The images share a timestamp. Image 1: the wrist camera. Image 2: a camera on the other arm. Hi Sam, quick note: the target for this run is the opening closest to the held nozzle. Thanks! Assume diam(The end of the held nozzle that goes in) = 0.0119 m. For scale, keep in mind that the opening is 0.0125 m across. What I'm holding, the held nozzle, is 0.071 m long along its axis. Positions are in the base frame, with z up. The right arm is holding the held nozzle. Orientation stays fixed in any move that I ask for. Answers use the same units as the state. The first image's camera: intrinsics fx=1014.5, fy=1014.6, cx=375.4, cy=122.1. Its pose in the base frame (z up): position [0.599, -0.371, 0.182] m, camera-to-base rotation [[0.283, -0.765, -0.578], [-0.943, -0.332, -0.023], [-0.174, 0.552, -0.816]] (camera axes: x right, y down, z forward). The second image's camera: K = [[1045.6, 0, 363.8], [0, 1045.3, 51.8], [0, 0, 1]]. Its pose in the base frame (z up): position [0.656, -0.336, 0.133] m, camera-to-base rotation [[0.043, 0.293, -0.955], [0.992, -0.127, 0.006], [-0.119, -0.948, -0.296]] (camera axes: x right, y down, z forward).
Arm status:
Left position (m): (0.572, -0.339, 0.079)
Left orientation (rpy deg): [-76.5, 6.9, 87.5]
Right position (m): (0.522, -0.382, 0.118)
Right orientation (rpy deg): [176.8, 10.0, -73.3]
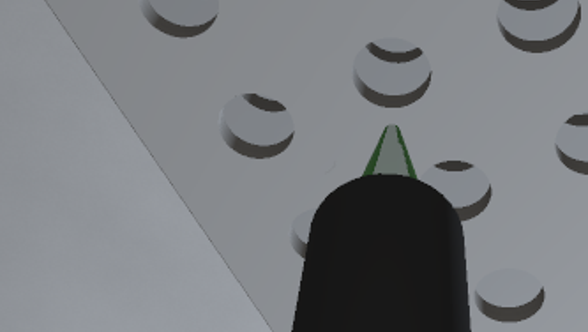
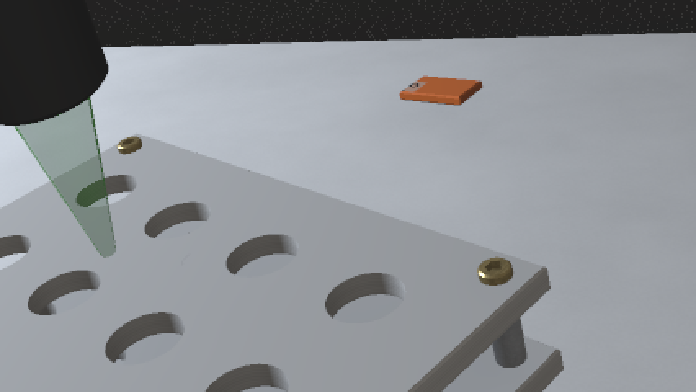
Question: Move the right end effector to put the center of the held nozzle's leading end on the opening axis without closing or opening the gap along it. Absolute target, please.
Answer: (0.523, -0.381, 0.118)

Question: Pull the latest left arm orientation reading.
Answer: [-76.5, 6.9, 87.5]
